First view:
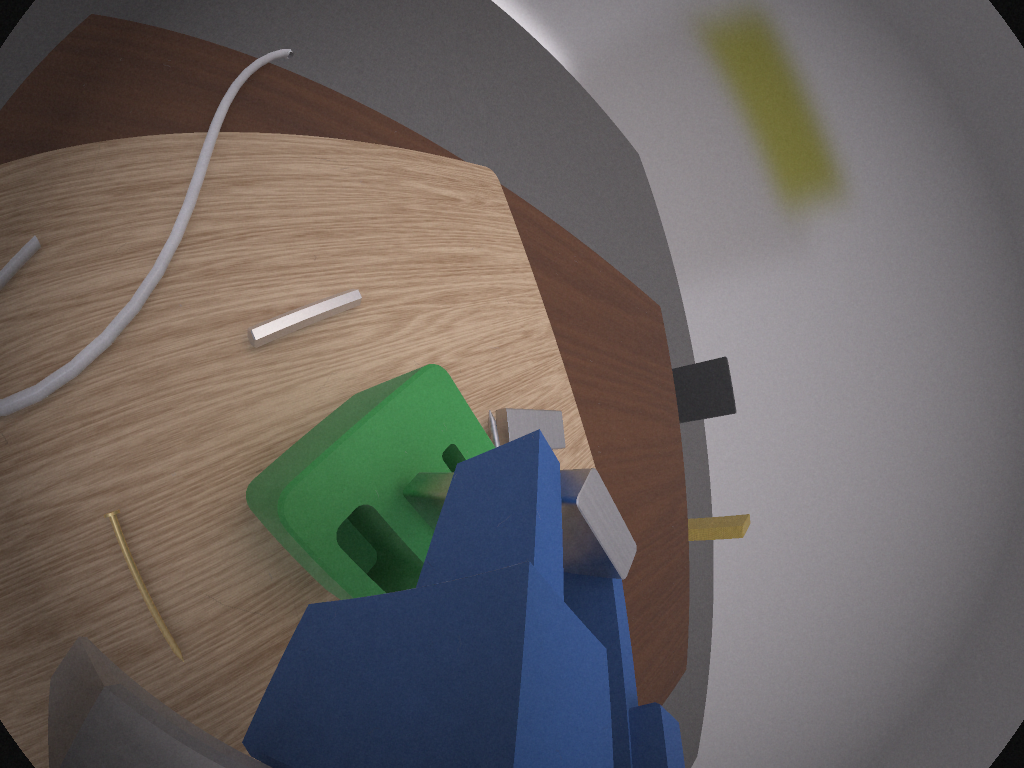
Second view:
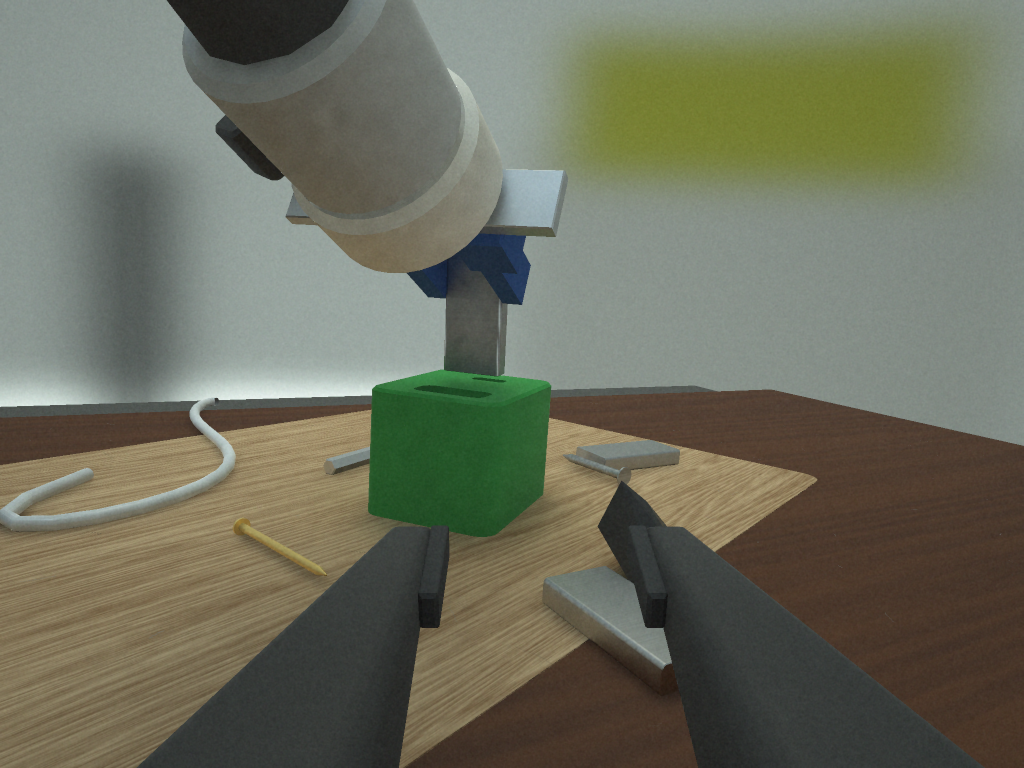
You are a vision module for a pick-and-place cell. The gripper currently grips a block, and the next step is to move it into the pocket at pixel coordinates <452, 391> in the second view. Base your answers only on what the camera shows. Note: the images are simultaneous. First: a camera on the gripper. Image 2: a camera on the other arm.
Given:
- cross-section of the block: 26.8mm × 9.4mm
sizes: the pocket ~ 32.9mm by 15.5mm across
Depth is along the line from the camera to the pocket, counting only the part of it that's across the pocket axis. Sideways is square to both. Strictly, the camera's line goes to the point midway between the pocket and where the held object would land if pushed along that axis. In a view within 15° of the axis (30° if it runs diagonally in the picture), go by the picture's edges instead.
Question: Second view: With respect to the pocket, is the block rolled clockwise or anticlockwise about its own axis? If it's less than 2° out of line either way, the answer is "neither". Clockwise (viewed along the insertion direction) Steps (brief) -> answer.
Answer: Across its tip, its midline runs from [446, 368] to [501, 375]
Matched to the pocket, that would run from [447, 368] to [501, 375]
So it's rolled about 1° anticlockwise
Final answer: neither

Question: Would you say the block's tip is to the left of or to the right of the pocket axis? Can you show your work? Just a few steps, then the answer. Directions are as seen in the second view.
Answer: Tip at [474, 371], pocket at [452, 391]
Gap along the axis ≈ 6.3 mm
Pushed straight in, it lands at [473, 385]
Its miss has a component of 20.1 px to the right
Scale that way ≈ 2.28 px/mm
Offset = 20.1 / 2.28 = 8.8 mm
Final answer: right

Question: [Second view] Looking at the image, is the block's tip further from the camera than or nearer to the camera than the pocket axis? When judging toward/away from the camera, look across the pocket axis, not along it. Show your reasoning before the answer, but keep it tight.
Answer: The second view: tip at [474, 371], pocket at [452, 391]
The first view: tip at [437, 513], pocket at [384, 556]
Let g be the gap along the axis, d the offset away from the second view's camera, and s the offset to the right in the second view
s ≈ 8.8 mm
In the second view it looks 9.2 mm out along the axis: 0.98 g + 0.17 d = 9.2
In the first view it looks -17.3 mm across the axis (down is positive): -1.0 d + 0.03 s = -17.3
Solving: g = 6.3 mm, d = 17.6 mm
Final answer: further

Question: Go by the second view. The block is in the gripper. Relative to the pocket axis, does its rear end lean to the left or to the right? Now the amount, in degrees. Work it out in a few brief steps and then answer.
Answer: Tip at [474, 371]
30 mm back along its center line: [476, 305]
If it were straight, that would be at [477, 305]
The difference has a component of 1.1 px to the left
At about 2.26 px/mm, that's 1.1 / 2.26 = 0.5 mm
Its rear end leans asin(0.5 / 30) = 1° that way, so its tip points to the right
Final answer: left, 1°

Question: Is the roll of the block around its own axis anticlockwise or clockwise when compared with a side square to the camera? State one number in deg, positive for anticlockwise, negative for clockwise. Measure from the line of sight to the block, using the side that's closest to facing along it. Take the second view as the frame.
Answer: -22

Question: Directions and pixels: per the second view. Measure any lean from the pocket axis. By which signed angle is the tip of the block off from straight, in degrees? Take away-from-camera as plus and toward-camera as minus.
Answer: +2°

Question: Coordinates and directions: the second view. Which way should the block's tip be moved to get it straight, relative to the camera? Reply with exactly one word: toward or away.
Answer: toward
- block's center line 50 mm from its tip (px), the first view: [580, 527]
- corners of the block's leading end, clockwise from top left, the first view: [420, 470], [469, 530], [453, 552], [400, 492]
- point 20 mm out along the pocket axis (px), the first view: [424, 568]
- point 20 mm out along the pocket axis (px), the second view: [455, 344]
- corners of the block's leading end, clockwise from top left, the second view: [442, 370], [451, 367], [505, 373], [498, 376]
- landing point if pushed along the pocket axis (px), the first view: [424, 512]
